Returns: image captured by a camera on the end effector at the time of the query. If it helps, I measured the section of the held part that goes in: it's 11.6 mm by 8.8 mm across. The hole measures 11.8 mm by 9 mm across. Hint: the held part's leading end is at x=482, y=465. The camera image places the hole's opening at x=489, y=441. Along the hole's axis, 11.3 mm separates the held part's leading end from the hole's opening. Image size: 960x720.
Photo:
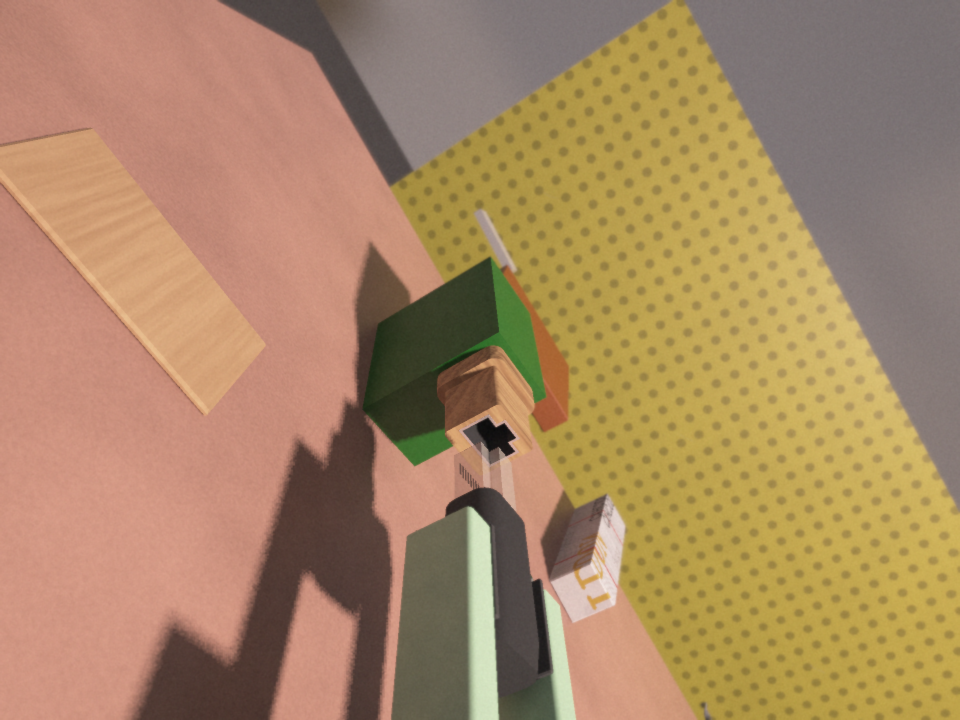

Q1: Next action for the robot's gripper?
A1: Move the held part 2 mm right and 3 mm away from the camera. Then slide it straight in.
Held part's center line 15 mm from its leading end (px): x=485, y=517
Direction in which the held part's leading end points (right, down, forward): [-0.03, -0.53, 0.85]
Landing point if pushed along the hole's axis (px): x=480, y=432
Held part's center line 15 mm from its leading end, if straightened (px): x=485, y=517
